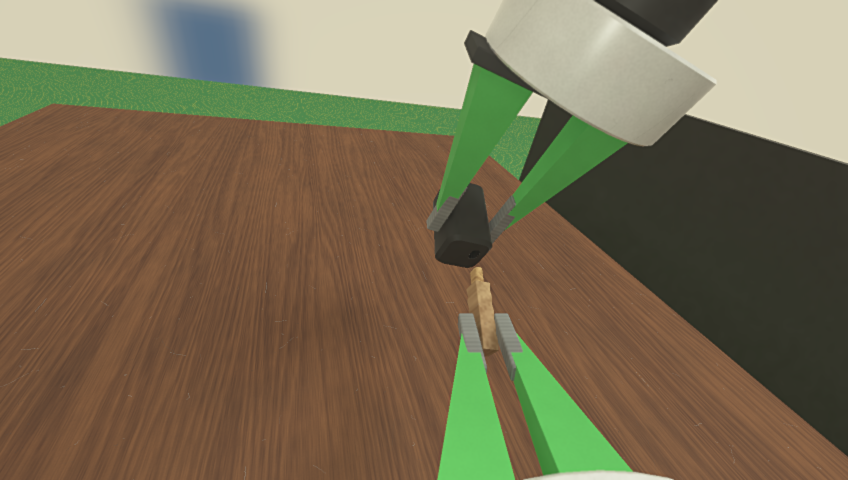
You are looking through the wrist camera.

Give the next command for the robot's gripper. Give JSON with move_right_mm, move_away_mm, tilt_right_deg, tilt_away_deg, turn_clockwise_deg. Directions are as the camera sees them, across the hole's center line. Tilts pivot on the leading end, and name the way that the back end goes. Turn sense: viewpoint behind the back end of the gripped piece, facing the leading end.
{"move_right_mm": 0.0, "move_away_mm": 0.0, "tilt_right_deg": 0, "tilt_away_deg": 0, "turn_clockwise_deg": 0}
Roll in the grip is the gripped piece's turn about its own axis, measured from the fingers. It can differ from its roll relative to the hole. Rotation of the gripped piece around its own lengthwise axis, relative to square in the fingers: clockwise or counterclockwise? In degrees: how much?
Unclear from this view: probably between 43 deg clockwise and 14 deg clockwise. A closer look or another angle would help.
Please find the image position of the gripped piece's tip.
(475, 270)
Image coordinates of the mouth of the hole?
(474, 254)
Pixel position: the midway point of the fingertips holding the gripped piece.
(482, 319)
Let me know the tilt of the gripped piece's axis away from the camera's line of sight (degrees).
60 deg
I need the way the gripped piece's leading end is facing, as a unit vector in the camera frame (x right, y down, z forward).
[-0.01, -0.80, 0.59]
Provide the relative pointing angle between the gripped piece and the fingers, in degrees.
30 deg
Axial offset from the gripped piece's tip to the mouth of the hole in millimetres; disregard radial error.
11 mm
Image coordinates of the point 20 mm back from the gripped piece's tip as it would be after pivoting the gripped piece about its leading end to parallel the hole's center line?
(479, 302)
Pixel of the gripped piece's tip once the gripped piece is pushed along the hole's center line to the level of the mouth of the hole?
(474, 254)
